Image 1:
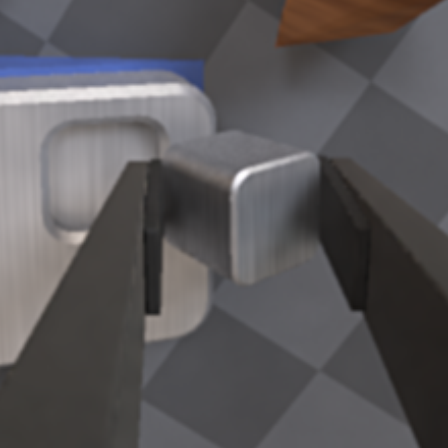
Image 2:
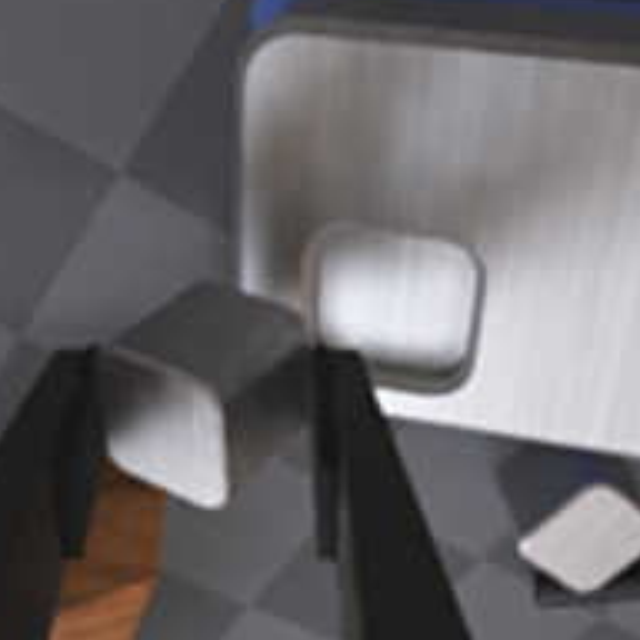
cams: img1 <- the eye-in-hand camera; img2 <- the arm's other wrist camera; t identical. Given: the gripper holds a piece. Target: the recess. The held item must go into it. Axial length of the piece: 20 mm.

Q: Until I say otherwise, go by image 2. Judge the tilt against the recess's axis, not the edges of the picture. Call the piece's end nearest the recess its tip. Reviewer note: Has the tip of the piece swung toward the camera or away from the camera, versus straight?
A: The tip has swung 9° toward the camera.

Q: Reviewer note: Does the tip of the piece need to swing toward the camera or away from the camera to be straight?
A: The tip needs to swing 9° away from the camera.

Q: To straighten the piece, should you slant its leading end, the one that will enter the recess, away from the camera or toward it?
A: away

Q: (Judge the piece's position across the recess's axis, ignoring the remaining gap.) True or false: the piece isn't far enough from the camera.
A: False

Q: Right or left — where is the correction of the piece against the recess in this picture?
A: Right

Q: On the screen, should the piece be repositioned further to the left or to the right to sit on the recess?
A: It should be repositioned further to the right.

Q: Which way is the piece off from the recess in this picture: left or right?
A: left

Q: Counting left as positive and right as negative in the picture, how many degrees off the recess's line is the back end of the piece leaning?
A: 18°
